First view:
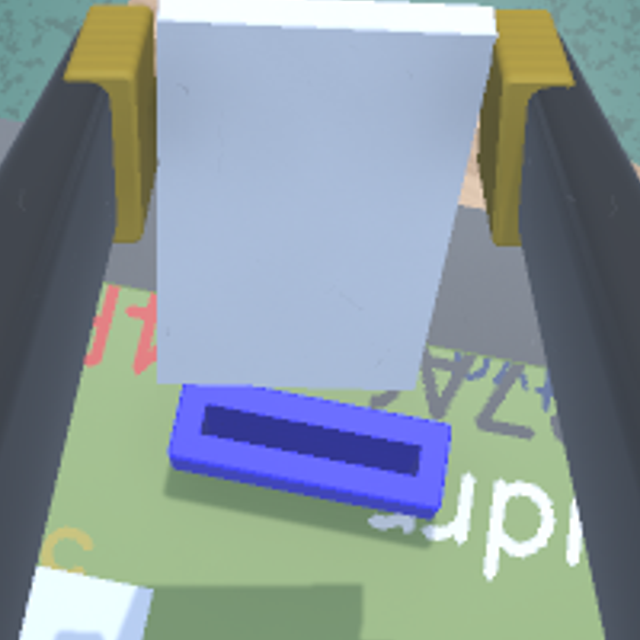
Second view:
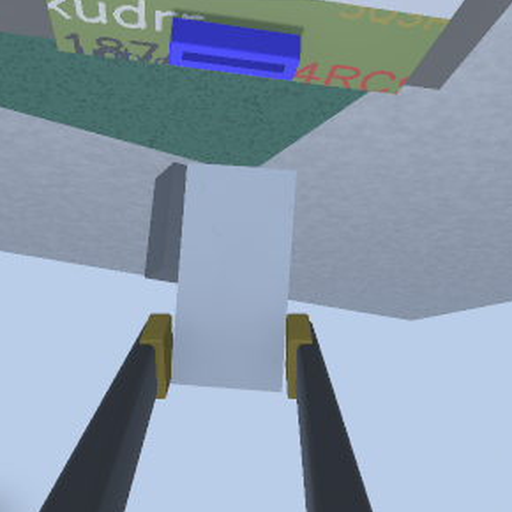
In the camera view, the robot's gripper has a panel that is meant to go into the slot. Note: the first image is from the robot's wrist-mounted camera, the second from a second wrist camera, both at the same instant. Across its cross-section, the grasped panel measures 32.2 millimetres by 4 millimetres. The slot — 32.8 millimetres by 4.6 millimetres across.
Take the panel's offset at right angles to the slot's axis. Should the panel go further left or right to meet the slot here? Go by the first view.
right
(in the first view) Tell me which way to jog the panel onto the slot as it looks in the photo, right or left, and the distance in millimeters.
Right, 4.4 millimeters
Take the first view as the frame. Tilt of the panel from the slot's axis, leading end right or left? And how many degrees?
Left, 2°
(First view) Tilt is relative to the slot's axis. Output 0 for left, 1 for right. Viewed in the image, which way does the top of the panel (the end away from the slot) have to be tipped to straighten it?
0
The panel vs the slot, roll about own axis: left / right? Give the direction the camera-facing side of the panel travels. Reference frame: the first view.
Right
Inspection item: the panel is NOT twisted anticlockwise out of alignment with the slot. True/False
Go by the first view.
False
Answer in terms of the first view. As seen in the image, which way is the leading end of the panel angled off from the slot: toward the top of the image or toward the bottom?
bottom
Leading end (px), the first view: (286, 374)
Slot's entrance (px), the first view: (310, 440)
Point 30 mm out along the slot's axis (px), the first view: (319, 392)
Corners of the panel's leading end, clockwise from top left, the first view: (159, 356), (412, 363), (414, 391), (157, 384)
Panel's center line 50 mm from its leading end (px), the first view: (316, 112)
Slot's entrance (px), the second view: (233, 62)
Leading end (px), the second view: (242, 166)
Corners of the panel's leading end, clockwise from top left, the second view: (187, 162), (296, 169), (296, 171), (189, 164)
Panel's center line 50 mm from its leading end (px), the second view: (229, 336)
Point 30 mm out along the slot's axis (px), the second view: (228, 146)
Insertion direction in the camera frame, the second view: [0.04, -0.93, 0.37]
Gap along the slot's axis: 36.1 mm
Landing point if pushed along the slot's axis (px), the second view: (247, 64)
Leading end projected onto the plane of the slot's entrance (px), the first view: (281, 433)
